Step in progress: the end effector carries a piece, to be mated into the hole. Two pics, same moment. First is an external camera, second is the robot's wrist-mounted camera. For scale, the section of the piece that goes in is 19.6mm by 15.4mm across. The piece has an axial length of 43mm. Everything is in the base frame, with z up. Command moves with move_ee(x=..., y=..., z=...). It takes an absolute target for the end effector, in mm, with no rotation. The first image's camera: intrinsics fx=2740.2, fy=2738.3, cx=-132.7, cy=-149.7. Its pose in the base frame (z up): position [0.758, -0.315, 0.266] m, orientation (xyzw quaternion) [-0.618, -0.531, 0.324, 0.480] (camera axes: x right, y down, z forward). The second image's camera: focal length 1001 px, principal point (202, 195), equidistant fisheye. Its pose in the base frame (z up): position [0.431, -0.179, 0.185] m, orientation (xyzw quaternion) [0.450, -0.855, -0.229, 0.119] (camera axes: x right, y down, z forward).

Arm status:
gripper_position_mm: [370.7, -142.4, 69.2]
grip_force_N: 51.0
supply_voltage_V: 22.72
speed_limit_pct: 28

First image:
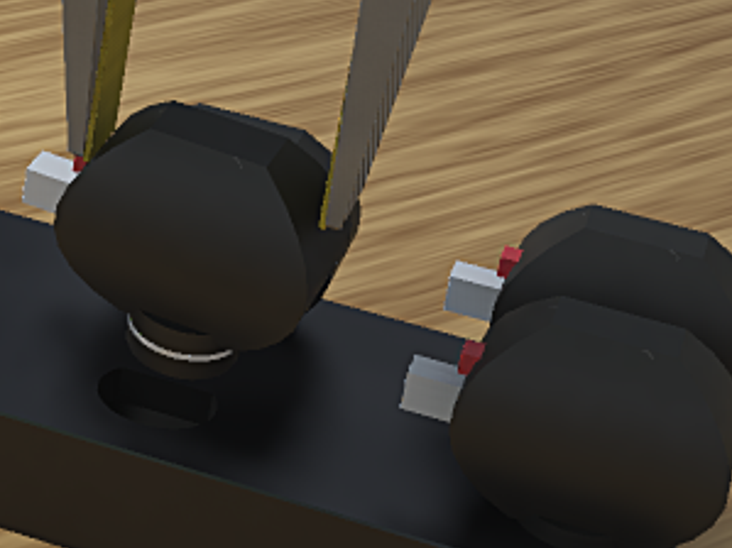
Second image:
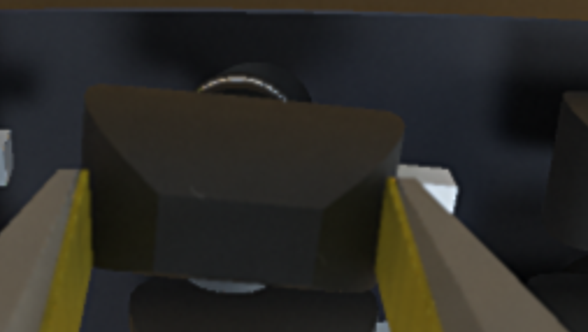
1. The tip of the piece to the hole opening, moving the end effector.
move_ee(x=364.9, y=-142.9, z=55.8)
